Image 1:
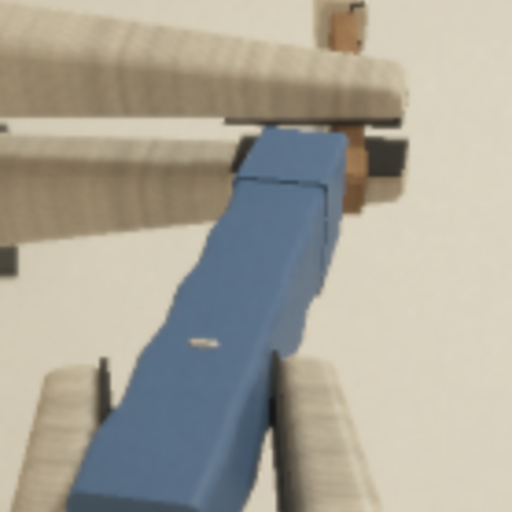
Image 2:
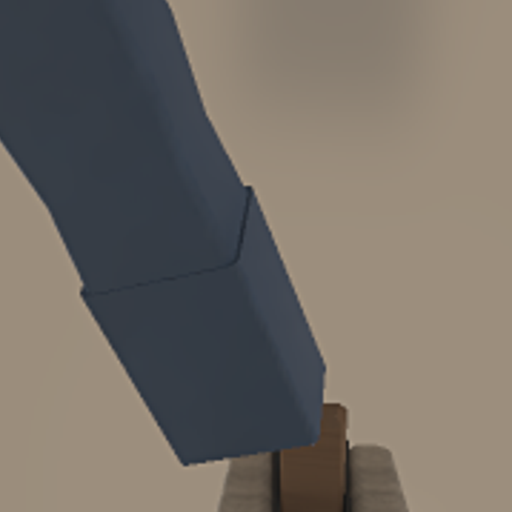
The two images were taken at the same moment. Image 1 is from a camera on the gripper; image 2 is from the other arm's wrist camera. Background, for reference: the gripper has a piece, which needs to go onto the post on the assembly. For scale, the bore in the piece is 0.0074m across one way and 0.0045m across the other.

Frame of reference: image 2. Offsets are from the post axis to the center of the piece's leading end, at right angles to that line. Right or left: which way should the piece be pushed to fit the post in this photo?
It should be pushed to the right.

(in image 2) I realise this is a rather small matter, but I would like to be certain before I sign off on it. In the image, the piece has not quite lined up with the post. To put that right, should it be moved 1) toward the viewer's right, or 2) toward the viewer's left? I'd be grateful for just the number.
1

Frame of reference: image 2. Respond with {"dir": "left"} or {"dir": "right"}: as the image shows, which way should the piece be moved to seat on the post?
{"dir": "right"}

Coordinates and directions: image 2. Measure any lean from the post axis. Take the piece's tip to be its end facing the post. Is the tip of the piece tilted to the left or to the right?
The tip is tilted to the right.

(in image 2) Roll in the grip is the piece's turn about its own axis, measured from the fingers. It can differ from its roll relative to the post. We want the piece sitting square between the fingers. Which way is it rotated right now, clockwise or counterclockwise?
Right now it's rotated clockwise, by 3°.

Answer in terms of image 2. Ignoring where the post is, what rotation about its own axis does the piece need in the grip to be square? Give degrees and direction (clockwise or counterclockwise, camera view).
3° counterclockwise

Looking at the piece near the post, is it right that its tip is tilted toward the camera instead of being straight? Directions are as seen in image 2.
No

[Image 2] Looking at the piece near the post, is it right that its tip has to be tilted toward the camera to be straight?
Yes

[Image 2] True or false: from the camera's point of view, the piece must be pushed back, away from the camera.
True

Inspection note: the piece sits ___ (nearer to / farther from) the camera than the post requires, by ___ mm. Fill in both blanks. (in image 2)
Nearer to, 6.3 mm
